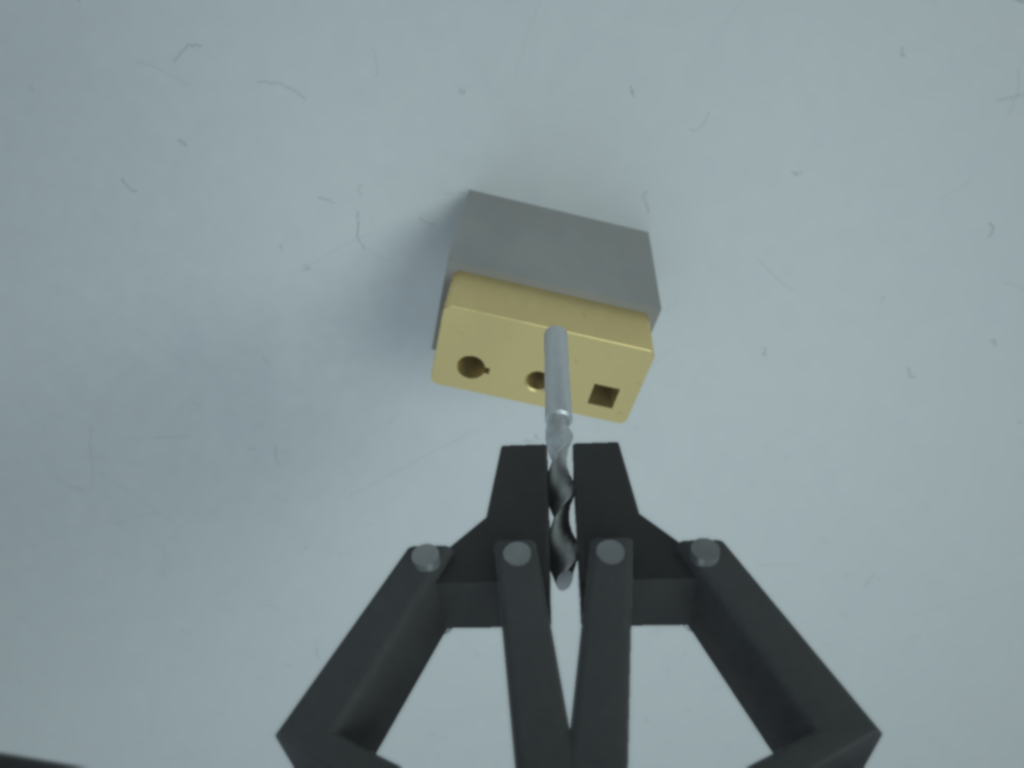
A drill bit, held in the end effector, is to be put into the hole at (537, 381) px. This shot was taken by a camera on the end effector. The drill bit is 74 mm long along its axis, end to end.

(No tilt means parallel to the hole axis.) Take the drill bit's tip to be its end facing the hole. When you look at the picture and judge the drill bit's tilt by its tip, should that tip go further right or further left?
The tip should go further right.
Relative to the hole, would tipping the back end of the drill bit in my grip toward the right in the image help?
No
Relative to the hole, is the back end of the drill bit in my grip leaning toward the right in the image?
Yes
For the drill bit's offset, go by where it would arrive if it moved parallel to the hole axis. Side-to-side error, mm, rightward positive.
4.2 mm
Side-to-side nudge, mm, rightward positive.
-4.2 mm
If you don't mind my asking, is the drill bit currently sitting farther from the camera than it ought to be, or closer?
closer
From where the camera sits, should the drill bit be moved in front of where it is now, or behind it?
behind
